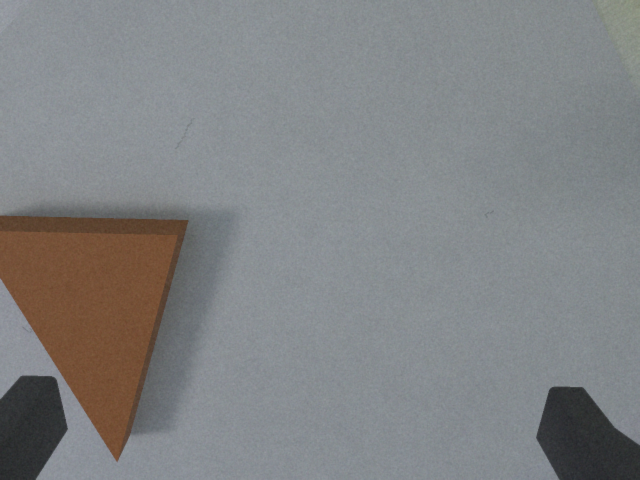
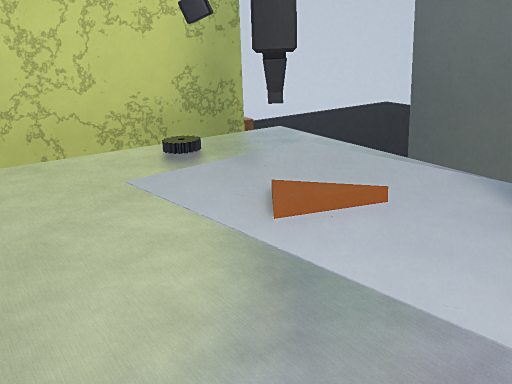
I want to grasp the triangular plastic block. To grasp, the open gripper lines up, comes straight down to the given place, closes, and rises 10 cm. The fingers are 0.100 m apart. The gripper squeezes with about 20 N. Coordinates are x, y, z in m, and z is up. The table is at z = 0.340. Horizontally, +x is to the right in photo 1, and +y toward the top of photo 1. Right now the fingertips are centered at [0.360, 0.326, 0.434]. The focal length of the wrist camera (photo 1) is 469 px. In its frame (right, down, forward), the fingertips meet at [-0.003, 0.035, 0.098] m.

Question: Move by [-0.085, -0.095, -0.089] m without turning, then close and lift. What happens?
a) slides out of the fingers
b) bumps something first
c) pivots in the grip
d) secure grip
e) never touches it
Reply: d

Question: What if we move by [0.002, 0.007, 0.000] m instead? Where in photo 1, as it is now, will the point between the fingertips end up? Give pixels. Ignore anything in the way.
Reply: [312, 381]

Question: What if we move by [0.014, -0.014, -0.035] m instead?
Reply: [357, 357]

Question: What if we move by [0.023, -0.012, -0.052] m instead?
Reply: [380, 320]

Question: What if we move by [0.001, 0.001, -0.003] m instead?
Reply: [310, 392]

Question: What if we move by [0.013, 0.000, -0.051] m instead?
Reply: [351, 290]
